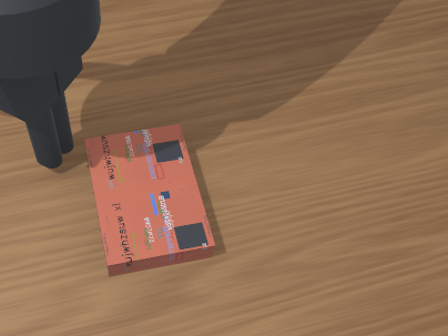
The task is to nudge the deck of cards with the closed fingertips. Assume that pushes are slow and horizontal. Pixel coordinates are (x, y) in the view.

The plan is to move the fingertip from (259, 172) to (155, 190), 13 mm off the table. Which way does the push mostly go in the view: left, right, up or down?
left

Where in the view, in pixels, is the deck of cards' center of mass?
(146, 196)

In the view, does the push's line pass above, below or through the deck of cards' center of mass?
Through it

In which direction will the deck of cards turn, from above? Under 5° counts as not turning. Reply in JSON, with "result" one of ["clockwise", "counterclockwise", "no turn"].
{"result": "no turn"}
